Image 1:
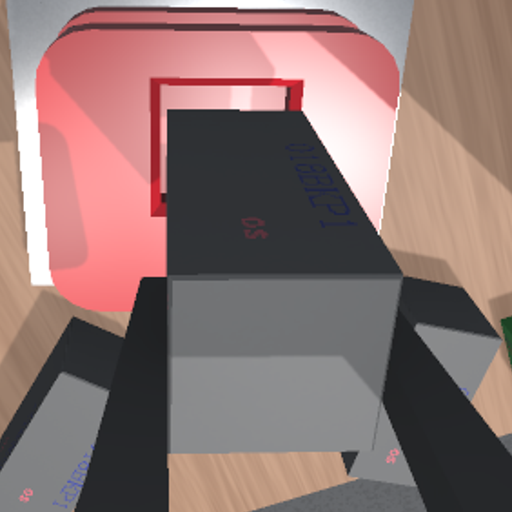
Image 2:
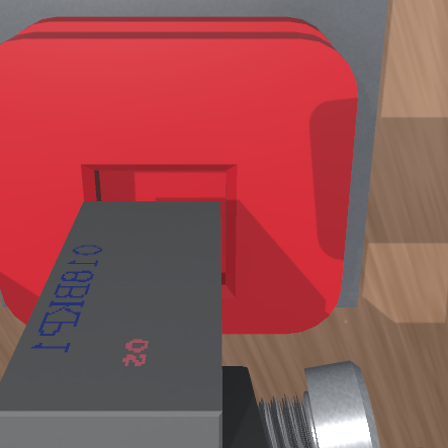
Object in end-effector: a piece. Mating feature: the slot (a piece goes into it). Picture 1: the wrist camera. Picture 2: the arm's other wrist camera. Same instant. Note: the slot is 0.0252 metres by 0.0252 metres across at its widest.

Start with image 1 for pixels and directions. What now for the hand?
It's lined up and straight, so slide it straight in.
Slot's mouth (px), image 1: [224, 150]
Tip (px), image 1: [231, 171]
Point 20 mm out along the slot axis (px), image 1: [234, 194]
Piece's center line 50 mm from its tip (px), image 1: [273, 350]
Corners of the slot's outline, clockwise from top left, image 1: [160, 88], [293, 89], [283, 207], [160, 207]
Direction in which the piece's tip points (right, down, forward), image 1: [-0.04, -0.39, 0.92]
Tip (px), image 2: [154, 260]
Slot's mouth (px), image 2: [161, 234]
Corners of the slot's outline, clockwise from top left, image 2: [92, 174], [226, 174], [225, 289], [101, 289]
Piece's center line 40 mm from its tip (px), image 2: [127, 413]
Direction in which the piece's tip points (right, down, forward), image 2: [0.00, -0.40, 0.91]
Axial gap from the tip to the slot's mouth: 10.4 mm
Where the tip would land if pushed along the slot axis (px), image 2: [159, 234]
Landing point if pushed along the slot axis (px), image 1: [226, 150]
